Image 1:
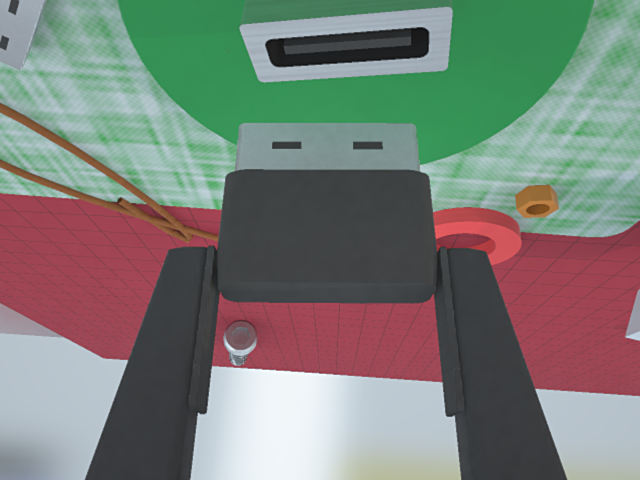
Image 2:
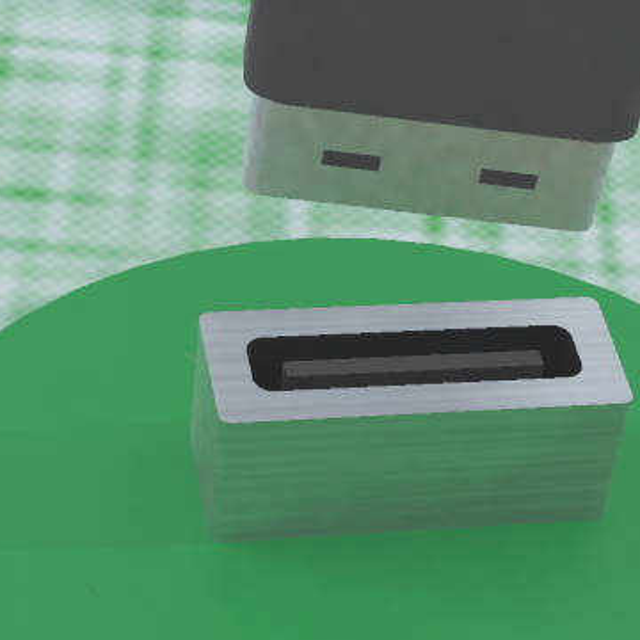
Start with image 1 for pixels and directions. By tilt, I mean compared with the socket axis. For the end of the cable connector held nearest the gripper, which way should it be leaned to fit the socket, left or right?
left

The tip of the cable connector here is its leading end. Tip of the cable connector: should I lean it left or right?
Right.

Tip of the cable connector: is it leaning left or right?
Left.

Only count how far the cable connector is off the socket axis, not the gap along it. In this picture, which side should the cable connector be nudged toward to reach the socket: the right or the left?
It should be nudged toward the right.

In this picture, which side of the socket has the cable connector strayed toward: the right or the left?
It has strayed toward the left.

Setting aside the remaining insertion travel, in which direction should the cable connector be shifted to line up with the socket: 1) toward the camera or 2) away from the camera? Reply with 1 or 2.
1

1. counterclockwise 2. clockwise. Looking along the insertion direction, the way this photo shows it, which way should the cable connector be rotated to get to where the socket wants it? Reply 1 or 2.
1

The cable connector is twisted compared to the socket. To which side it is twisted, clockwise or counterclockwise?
Clockwise
